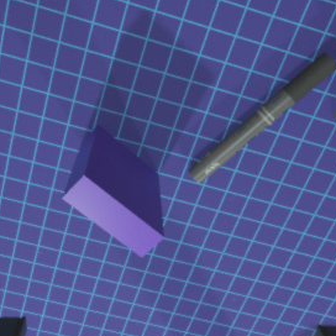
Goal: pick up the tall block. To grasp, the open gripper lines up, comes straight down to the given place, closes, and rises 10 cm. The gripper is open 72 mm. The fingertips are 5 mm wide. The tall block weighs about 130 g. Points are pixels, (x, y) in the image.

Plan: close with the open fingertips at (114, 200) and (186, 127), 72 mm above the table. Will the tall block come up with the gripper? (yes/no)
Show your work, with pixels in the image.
Way in: a finger hits the tall block at (115, 219).
Answer: no
